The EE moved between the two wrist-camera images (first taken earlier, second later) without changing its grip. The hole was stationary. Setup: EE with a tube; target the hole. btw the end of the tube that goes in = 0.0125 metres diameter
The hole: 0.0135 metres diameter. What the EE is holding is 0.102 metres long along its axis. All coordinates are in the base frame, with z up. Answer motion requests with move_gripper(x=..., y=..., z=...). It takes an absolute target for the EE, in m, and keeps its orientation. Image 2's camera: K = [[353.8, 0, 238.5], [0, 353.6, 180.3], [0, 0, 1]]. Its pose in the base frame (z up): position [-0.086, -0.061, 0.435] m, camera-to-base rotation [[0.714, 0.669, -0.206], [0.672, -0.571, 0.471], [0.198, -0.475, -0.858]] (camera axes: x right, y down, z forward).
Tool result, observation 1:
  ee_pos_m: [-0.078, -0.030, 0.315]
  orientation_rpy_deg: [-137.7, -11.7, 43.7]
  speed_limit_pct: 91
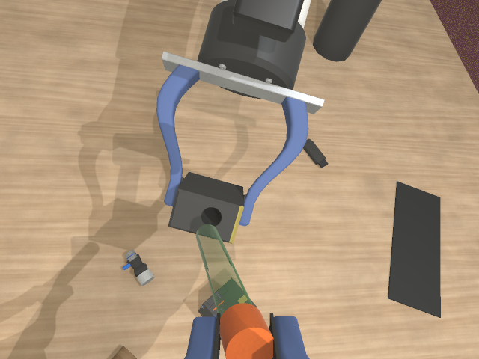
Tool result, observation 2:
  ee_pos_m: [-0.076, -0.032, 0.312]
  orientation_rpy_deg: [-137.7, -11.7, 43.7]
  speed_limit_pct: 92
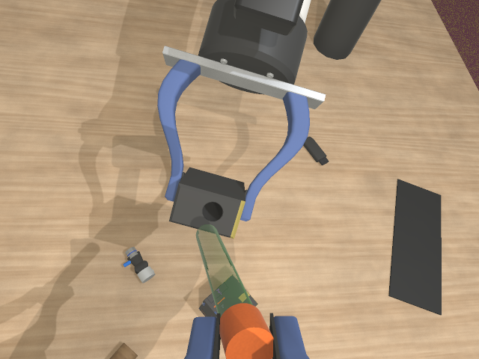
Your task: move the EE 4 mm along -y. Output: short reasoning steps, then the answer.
Now at [-0.076, -0.032, 0.312]
Move by [0.000, -0.004, 0.000]
x: -0.076 + 0.000 = -0.076
y: -0.032 - 0.004 = -0.036
z: 0.312 + 0.000 = 0.312
Answer: move_gripper(x=-0.076, y=-0.036, z=0.312)
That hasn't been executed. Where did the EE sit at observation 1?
[-0.078, -0.030, 0.315]
